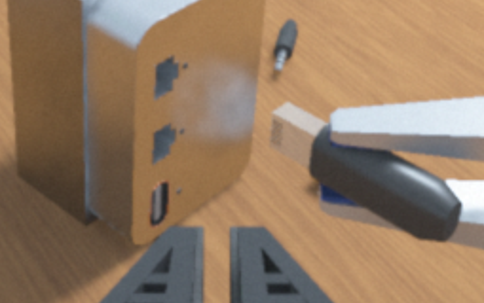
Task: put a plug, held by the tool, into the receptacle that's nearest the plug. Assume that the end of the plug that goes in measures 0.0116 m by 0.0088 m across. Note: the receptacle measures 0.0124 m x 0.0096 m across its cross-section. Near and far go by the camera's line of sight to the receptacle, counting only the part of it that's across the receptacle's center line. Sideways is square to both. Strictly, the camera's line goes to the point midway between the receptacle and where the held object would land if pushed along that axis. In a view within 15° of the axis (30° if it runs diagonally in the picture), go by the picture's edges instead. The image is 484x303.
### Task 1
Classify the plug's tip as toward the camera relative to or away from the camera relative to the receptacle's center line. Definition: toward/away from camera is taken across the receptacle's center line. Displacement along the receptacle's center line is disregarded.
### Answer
away

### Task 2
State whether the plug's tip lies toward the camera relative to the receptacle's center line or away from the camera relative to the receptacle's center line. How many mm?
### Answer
away, 1.7 mm

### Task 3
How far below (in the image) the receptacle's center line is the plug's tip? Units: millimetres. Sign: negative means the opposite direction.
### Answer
-5.0

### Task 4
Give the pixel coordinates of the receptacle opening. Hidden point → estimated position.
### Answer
[164, 77]

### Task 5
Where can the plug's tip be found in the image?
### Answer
[277, 123]

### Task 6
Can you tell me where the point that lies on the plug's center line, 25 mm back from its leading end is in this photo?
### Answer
[353, 166]

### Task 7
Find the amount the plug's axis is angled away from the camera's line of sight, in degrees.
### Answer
63 deg

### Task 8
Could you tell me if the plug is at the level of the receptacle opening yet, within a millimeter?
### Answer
no

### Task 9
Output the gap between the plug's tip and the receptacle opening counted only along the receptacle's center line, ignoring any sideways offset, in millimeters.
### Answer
38.5 mm

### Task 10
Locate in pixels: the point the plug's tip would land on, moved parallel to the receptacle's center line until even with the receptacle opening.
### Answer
[175, 64]

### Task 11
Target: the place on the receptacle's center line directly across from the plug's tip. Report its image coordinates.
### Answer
[266, 138]
